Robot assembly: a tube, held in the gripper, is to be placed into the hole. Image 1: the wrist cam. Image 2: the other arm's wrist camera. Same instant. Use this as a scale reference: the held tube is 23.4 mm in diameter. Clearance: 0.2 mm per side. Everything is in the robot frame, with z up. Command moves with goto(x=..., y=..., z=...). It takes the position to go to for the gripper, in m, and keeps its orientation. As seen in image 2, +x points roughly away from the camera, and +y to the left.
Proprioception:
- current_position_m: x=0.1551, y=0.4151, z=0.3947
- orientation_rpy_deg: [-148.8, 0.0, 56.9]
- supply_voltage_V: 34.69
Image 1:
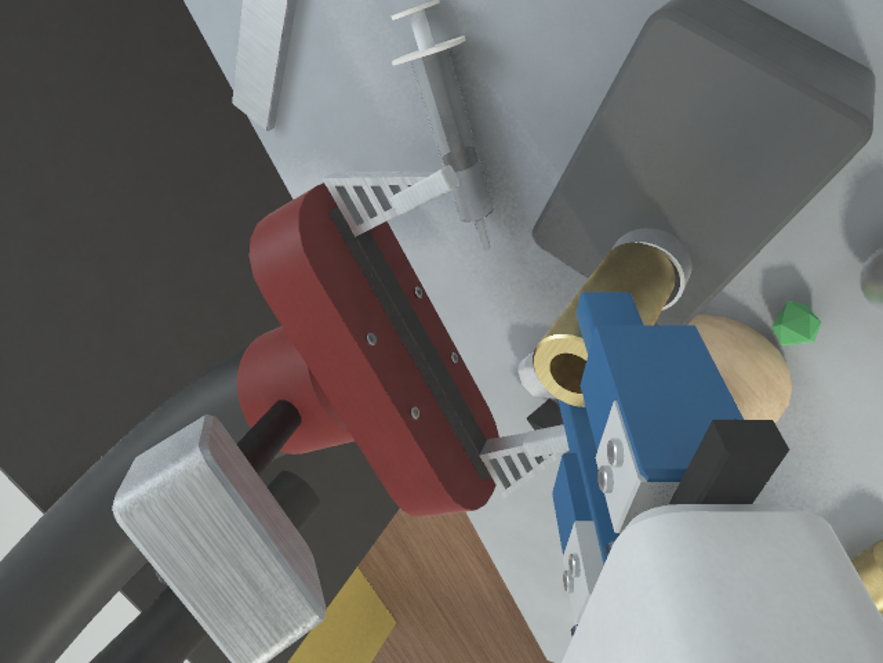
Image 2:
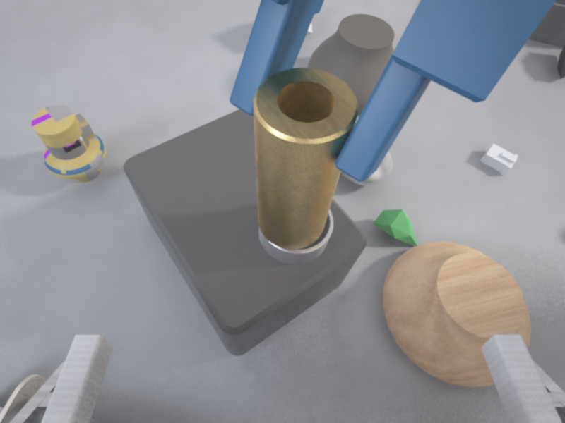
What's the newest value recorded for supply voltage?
34.69 V
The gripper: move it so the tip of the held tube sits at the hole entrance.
goto(x=0.1556, y=0.4133, z=0.3941)
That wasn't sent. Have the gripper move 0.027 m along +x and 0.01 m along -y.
goto(x=0.1821, y=0.4051, z=0.3947)
